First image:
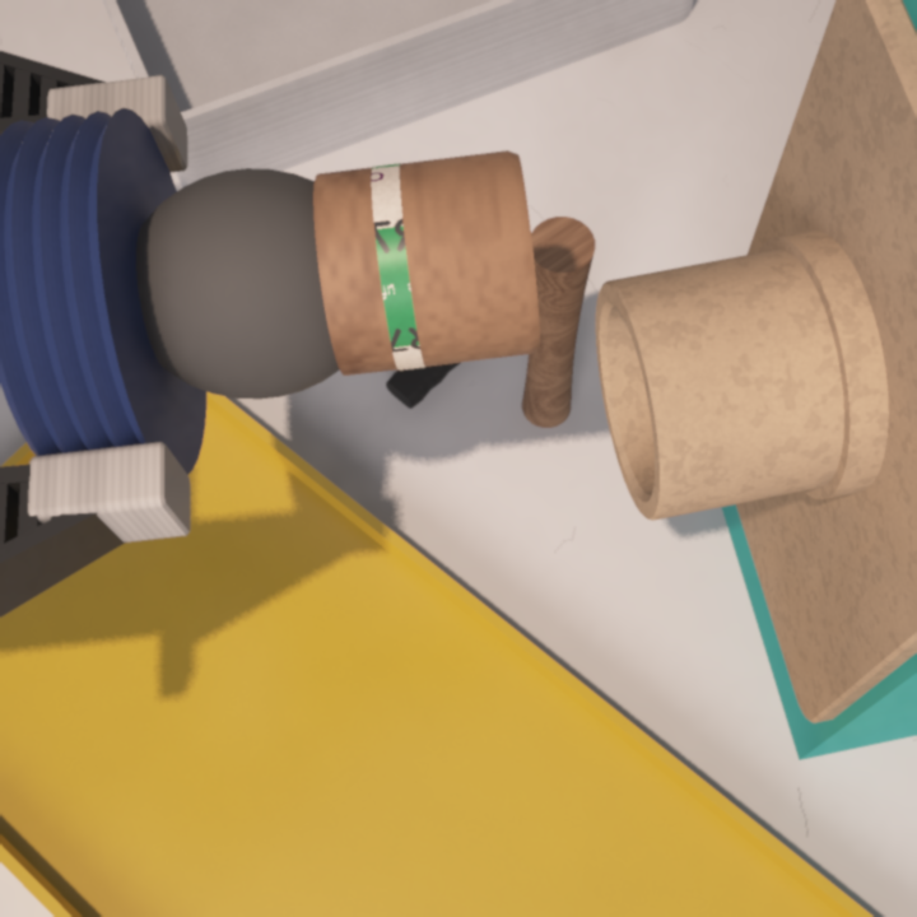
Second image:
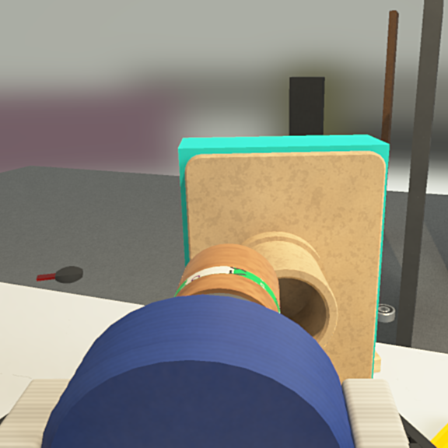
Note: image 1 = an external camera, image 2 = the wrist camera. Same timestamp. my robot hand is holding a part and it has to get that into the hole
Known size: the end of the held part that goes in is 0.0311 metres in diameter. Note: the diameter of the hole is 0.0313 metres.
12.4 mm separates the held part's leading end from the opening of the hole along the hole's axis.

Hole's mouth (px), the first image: (625, 401)
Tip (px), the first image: (528, 252)
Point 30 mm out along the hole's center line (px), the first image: (444, 436)
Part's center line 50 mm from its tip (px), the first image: (207, 291)
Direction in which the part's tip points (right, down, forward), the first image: [0.99, -0.11, -0.03]
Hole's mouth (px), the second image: (284, 319)
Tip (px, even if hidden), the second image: (230, 286)
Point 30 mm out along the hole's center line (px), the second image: (297, 367)
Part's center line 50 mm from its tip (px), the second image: (213, 390)
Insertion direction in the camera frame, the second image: [-0.10, -0.30, 0.95]
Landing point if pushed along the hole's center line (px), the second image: (229, 271)
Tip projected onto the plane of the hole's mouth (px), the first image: (607, 237)

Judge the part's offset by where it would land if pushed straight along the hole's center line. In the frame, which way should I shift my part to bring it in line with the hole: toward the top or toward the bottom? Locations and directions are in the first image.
bottom

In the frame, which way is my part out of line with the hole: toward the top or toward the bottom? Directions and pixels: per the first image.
top

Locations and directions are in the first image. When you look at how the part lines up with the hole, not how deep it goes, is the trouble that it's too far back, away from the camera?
No

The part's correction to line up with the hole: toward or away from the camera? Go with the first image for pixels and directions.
Away

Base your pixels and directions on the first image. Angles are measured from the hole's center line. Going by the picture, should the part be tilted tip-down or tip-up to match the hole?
tip-up

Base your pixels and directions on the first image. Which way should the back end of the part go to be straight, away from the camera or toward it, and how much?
Toward the camera, 5 degrees.

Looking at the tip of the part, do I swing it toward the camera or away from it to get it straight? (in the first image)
Away

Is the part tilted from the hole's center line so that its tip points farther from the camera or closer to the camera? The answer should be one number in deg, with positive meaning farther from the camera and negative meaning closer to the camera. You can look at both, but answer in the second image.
-2

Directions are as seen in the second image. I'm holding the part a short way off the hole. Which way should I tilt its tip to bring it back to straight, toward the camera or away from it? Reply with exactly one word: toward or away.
away
